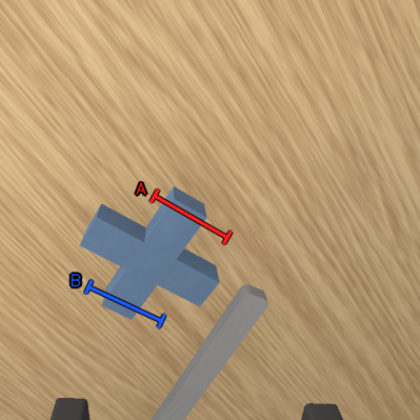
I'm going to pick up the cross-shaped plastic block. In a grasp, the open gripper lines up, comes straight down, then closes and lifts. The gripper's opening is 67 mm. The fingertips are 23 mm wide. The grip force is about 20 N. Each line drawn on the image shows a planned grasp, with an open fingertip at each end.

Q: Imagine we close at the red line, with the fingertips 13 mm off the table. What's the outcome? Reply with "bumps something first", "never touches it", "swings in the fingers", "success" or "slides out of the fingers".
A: success
